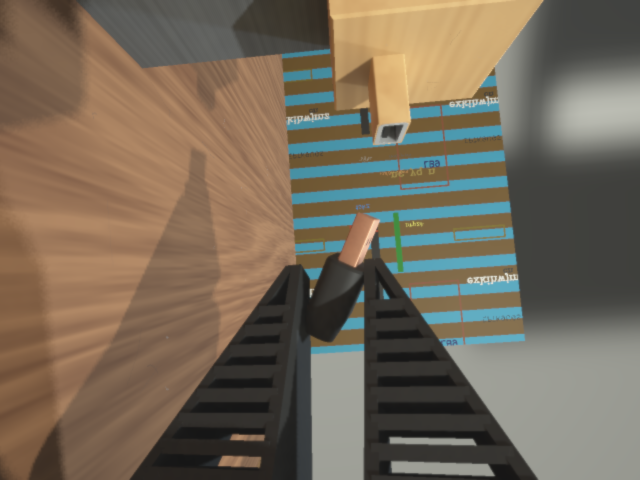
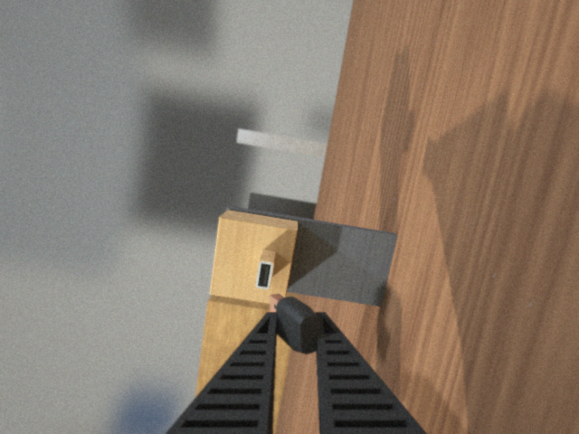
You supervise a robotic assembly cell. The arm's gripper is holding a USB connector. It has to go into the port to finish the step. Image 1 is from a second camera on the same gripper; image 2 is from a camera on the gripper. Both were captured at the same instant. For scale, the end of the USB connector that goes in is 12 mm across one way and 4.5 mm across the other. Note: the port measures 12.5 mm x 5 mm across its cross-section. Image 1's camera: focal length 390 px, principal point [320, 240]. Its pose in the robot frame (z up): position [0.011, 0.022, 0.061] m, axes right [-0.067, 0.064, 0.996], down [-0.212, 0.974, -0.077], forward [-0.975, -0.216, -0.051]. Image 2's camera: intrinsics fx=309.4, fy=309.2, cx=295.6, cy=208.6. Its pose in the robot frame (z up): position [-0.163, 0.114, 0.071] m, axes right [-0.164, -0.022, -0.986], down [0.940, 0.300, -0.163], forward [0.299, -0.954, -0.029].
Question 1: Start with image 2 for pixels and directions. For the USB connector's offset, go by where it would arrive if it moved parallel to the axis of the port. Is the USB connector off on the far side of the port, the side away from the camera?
Yes

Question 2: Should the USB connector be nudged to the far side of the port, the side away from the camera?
No

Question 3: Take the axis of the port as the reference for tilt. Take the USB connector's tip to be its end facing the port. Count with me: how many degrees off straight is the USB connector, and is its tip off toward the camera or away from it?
13 degrees, away from the camera.

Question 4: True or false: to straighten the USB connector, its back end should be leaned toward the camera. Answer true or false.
false

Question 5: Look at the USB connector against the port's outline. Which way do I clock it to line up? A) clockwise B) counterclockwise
A

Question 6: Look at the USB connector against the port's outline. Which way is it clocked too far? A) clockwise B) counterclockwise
B
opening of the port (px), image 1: [390, 134]
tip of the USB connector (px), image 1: [369, 216]
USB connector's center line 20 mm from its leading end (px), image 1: [337, 291]
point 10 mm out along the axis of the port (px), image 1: [393, 172]
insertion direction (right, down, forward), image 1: [-0.07, -0.99, 0.09]
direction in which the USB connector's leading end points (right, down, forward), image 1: [0.37, -0.92, -0.14]
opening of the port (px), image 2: [264, 275]
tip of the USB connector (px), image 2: [274, 307]
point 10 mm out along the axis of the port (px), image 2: [262, 283]
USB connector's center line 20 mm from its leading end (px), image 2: [296, 323]
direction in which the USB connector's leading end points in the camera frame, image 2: [-0.47, -0.04, 0.88]
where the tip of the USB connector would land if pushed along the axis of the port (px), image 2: [277, 286]
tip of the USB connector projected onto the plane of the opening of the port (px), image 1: [362, 129]

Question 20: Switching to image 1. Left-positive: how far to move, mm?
-7 mm

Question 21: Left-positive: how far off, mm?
7 mm

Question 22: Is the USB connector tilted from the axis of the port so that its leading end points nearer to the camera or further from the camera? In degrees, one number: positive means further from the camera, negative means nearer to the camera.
-9

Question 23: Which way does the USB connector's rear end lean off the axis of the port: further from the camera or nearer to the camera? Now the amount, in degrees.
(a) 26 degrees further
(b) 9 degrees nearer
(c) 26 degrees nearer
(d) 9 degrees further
d
